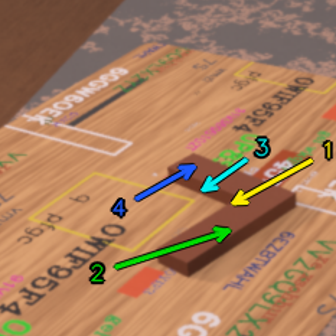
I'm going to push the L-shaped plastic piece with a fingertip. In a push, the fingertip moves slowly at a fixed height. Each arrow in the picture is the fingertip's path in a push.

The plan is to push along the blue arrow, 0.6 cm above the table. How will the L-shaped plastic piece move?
It slides, and turns clockwise by about 20° (seen from above).
